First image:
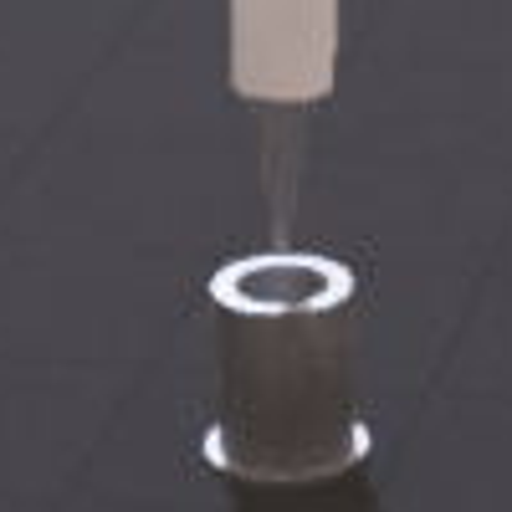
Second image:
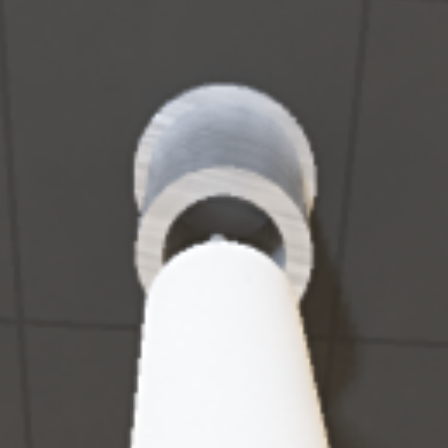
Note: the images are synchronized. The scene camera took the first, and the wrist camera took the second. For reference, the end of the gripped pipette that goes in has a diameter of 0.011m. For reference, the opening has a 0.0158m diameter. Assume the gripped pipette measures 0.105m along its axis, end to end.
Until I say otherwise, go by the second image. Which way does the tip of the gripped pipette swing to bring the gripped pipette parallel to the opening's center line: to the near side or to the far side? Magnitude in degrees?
5 degrees to the near side
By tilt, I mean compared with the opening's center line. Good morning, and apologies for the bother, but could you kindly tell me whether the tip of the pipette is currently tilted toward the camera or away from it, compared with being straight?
Away
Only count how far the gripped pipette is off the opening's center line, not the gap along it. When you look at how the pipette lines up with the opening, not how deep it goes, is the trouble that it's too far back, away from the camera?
No
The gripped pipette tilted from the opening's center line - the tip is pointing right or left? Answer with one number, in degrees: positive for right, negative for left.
-1
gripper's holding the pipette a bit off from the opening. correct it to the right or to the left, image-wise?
to the right
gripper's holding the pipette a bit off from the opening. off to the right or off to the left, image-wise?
to the left
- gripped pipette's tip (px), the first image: (280, 252)
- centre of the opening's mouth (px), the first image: (282, 284)
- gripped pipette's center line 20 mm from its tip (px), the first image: (282, 135)
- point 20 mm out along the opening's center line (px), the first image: (278, 170)
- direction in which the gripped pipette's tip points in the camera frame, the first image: [-0.02, 0.95, 0.30]
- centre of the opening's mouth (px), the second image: (224, 258)
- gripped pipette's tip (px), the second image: (217, 244)
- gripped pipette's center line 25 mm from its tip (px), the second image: (221, 309)
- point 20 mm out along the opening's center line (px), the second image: (223, 323)
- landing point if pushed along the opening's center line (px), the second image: (218, 232)
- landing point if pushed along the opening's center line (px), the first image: (281, 275)
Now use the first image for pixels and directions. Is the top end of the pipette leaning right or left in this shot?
Right.
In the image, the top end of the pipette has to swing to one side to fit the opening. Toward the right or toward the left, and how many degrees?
Toward the left, 2°
